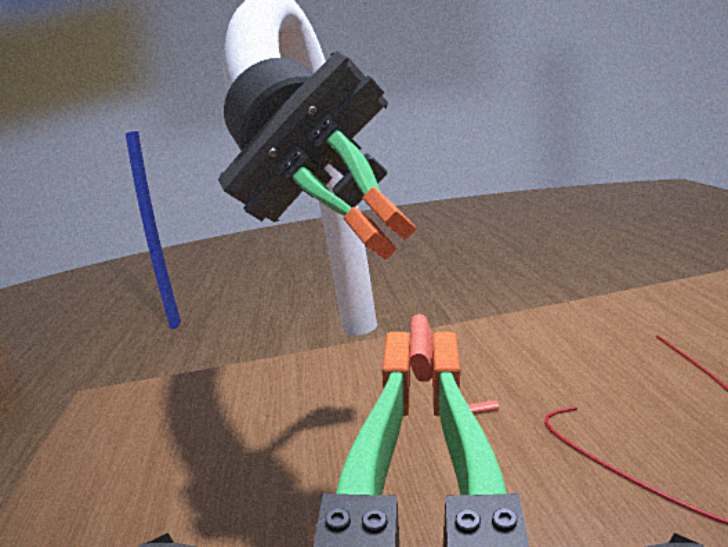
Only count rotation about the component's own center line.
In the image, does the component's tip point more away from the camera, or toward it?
away
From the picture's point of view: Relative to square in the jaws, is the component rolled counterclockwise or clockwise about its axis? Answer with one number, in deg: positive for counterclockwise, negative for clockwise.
19
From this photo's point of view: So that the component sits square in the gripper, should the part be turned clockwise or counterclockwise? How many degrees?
19° clockwise
